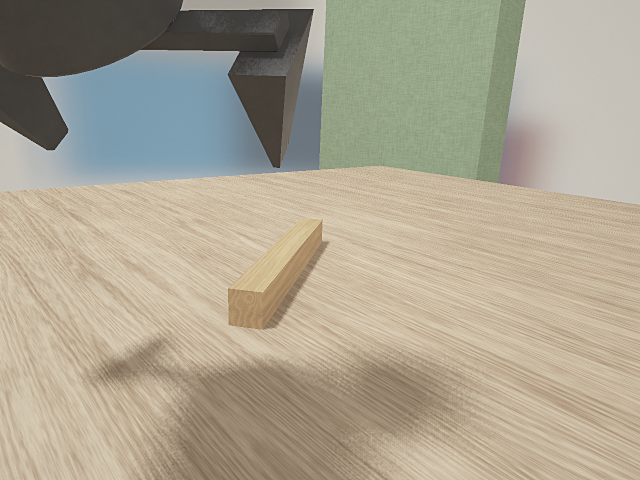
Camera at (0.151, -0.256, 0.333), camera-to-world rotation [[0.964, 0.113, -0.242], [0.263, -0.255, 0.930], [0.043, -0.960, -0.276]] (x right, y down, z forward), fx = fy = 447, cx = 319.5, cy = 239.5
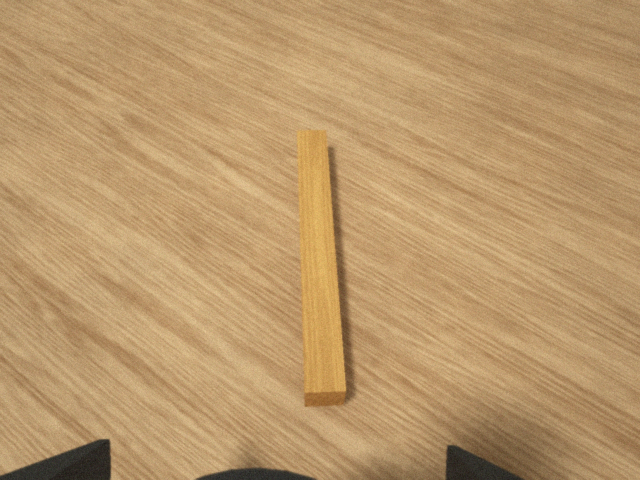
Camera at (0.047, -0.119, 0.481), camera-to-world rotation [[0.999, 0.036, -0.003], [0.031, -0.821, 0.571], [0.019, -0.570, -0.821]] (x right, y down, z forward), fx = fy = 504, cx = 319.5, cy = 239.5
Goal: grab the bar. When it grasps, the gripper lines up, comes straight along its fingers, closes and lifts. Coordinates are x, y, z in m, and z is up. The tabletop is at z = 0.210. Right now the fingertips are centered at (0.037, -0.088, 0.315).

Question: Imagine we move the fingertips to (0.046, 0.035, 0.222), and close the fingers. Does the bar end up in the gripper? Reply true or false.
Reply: true
